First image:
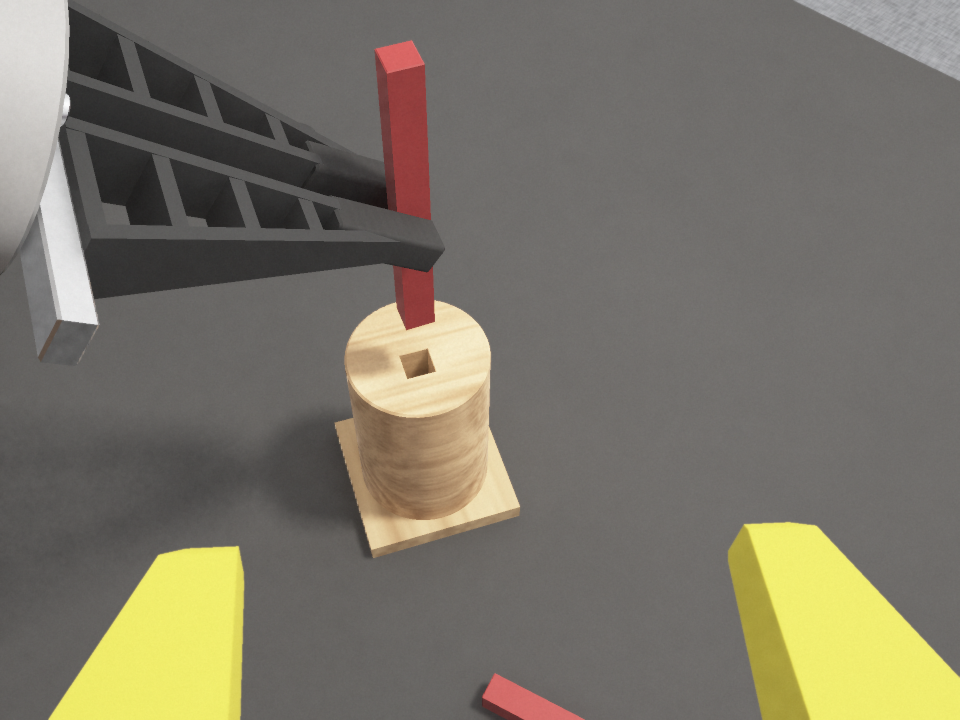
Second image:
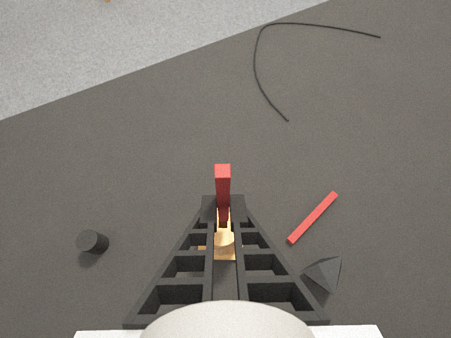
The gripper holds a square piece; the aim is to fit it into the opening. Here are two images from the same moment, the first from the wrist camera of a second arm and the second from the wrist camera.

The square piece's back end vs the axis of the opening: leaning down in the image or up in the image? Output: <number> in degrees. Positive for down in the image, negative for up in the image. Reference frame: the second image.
0
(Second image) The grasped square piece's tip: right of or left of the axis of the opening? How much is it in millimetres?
Right, 0.5 mm
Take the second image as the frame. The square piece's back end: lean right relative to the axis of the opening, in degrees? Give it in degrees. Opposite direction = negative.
0
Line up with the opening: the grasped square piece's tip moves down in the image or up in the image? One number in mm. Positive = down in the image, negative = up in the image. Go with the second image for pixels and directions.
0.3
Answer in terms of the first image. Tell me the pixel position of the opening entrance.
(417, 363)
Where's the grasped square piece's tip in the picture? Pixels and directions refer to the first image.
(415, 315)
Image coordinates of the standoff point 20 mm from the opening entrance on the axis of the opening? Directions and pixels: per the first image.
(414, 316)
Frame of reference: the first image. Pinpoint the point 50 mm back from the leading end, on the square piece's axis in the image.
(406, 165)
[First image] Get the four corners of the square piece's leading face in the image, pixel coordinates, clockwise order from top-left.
(396, 308), (425, 300), (435, 322), (406, 331)
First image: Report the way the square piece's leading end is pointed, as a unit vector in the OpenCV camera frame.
[-0.01, 0.58, 0.81]
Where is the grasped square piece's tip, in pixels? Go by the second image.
(223, 216)
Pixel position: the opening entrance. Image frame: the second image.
(223, 223)
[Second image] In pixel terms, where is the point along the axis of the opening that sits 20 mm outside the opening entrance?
(222, 217)
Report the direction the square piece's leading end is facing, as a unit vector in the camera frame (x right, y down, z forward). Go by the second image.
[0.01, 0.45, 0.89]
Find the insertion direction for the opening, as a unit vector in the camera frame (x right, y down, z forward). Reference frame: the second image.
[0.01, 0.44, 0.90]
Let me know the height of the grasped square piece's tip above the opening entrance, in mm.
20.7 mm
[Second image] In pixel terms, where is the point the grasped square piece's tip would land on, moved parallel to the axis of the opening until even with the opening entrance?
(223, 223)
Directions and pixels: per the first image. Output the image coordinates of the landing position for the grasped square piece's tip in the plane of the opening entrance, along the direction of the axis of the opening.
(419, 364)
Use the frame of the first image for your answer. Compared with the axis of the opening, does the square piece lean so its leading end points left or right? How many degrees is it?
0 degrees
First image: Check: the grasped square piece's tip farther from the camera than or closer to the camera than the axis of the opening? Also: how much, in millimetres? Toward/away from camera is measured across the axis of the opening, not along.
Closer, 0.4 mm
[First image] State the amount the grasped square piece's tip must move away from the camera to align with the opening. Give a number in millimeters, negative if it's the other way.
0.4
